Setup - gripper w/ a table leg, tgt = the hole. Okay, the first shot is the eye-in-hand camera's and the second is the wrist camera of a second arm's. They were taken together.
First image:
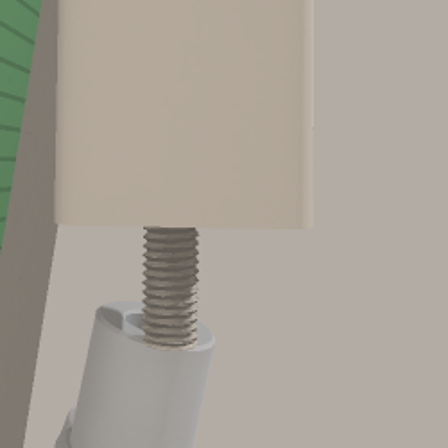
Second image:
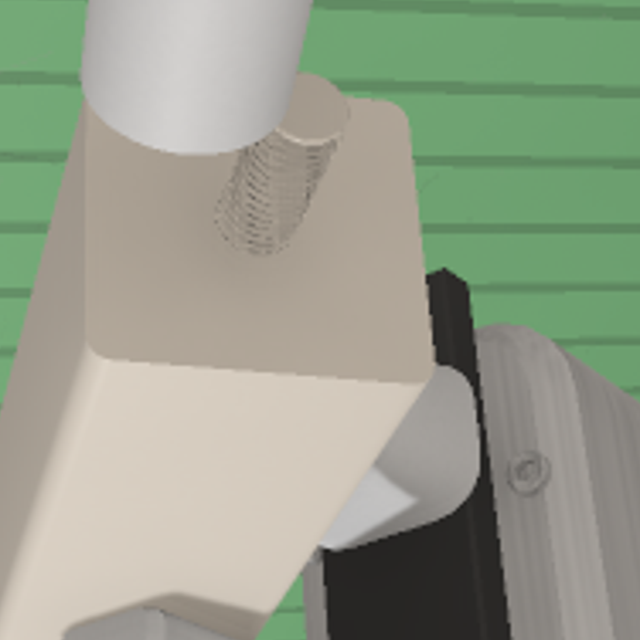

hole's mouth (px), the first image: (155, 322)
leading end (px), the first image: (169, 343)
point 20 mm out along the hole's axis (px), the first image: (191, 149)
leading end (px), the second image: (306, 105)
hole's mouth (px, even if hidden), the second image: (185, 85)
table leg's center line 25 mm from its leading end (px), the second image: (221, 300)
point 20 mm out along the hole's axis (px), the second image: (151, 289)
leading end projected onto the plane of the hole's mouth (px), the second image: (308, 97)
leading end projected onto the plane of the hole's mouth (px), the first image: (168, 349)
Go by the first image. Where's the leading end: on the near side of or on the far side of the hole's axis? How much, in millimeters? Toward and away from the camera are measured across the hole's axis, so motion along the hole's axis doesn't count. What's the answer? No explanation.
near side, 7.8 mm
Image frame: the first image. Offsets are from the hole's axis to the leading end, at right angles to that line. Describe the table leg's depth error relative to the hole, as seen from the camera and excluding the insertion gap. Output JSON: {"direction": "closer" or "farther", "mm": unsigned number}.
{"direction": "closer", "mm": 7.8}
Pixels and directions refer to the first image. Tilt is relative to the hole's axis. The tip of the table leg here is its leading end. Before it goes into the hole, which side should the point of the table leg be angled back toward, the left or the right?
It should be angled back toward the left.
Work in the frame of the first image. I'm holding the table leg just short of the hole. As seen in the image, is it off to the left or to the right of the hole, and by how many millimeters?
To the right, 1.9 mm
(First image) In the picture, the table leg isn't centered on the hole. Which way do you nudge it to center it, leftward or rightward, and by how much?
Leftward, 1.9 mm
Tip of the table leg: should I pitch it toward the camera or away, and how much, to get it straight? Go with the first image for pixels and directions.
Away, 2.7°
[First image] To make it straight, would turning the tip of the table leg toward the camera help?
No
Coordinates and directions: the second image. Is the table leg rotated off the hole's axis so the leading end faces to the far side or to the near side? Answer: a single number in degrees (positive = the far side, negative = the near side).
-9.4
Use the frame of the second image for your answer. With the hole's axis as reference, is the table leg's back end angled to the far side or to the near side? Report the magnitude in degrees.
far side, 9.4 degrees
